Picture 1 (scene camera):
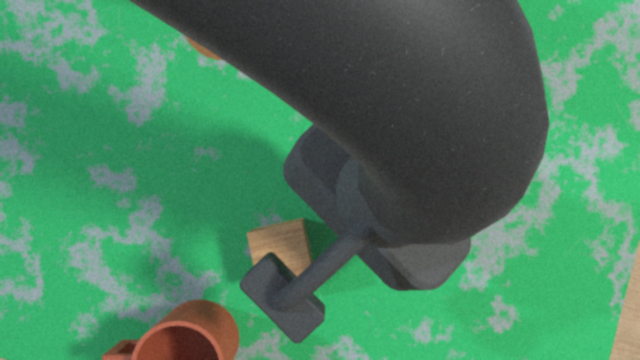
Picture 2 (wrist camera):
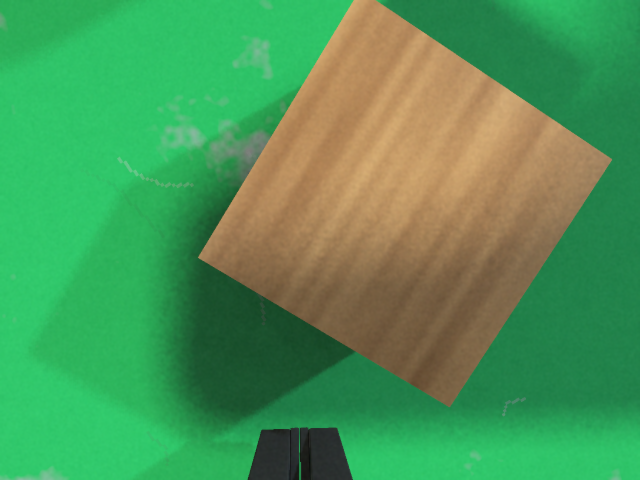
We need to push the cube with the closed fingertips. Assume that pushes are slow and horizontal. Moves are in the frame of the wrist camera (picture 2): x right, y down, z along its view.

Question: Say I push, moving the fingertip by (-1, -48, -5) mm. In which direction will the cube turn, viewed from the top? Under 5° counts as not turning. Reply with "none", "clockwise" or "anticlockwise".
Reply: clockwise

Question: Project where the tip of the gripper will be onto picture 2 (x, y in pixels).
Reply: (293, 227)

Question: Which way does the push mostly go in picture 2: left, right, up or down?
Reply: up
